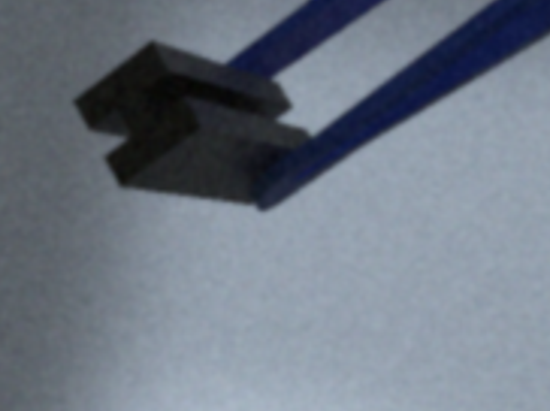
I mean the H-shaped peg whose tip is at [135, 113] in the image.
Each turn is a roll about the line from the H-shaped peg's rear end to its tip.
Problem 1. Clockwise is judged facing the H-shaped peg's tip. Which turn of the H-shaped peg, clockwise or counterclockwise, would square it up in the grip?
counterclockwise
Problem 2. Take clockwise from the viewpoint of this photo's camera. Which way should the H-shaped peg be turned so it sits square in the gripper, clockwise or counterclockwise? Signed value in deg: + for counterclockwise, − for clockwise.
8
